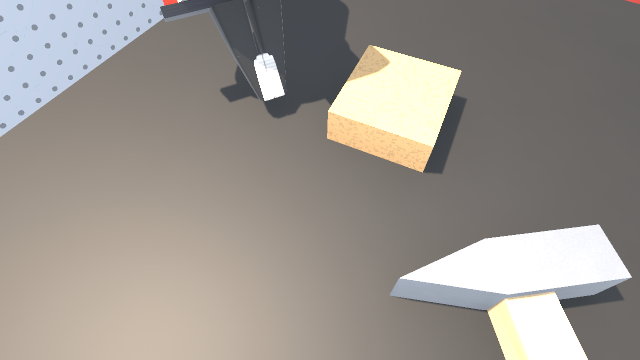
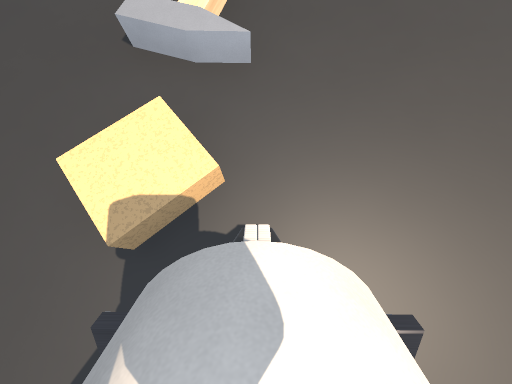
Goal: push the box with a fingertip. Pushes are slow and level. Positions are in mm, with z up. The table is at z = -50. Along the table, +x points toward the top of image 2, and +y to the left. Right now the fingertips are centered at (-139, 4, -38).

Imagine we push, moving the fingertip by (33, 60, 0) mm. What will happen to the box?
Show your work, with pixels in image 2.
The push goes from (257, 233) to (157, 178).
In image 2, it goes mostly left.
The center of mass is at (146, 170).
The push's line passes through the center of mass.
Pushing left, through the center of mass, slides it with almost no turn.
Answer: It slides along with almost no turn.

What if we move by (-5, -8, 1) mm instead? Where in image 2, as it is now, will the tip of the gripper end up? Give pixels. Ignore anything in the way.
(271, 243)

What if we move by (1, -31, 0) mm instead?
(313, 231)
